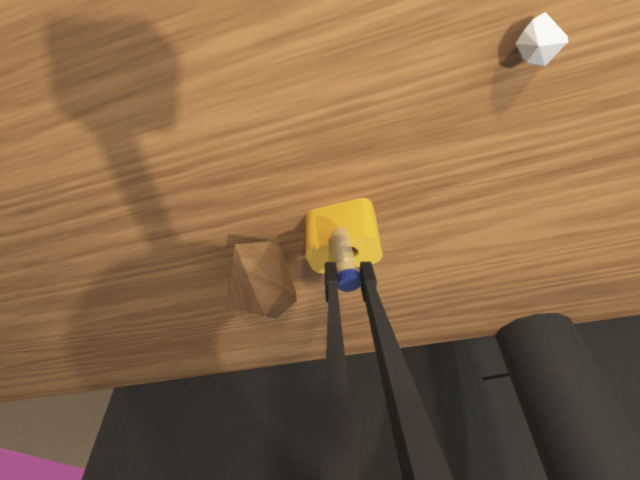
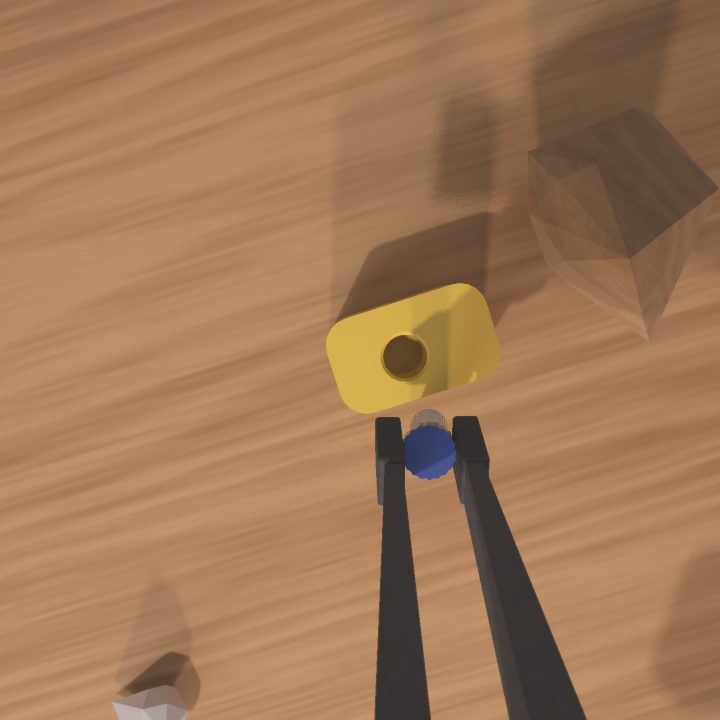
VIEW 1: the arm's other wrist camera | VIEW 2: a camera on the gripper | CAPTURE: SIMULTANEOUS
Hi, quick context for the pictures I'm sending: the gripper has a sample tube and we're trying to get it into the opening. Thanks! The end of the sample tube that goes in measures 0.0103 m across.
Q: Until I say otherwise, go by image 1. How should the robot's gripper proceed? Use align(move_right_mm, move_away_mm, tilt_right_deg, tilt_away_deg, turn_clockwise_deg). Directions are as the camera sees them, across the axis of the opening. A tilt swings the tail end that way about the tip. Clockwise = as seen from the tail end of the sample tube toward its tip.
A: align(4.2, 20.0, -5, 0, 0)
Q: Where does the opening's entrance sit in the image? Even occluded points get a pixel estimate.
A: (347, 253)
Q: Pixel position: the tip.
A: (339, 233)
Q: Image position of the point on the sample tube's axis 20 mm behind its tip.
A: (344, 259)
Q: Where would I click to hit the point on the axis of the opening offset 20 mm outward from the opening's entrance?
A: (350, 280)
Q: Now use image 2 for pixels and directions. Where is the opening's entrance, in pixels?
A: (405, 356)
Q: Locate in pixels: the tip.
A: (428, 426)
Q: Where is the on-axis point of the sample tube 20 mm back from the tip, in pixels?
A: (428, 439)
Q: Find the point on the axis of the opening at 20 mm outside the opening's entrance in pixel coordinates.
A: (410, 362)
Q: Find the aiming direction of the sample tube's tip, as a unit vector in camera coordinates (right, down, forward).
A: [0.09, -0.08, 0.99]
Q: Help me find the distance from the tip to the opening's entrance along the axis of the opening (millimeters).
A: 0.6 mm
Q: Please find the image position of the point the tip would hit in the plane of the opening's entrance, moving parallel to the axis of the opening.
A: (428, 426)
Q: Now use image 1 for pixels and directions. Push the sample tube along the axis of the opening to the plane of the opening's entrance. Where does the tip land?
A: (338, 232)
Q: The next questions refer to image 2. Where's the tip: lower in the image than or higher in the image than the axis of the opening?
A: Lower
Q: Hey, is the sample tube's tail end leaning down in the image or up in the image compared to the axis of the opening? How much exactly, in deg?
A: 0°
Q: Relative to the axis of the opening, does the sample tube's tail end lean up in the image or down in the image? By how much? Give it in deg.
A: 0°
